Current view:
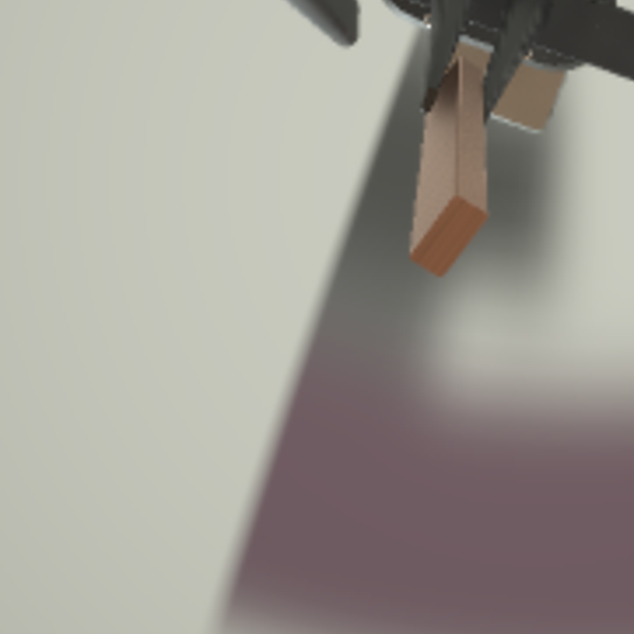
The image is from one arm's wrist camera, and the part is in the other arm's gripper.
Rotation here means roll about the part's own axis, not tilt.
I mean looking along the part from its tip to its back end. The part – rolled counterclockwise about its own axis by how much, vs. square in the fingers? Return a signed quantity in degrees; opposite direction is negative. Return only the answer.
-16
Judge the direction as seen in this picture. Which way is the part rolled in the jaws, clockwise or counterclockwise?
clockwise
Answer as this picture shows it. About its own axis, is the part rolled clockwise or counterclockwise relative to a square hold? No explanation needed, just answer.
clockwise
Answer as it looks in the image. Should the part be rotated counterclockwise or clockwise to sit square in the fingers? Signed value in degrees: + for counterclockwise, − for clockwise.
16
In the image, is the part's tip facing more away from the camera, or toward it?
toward
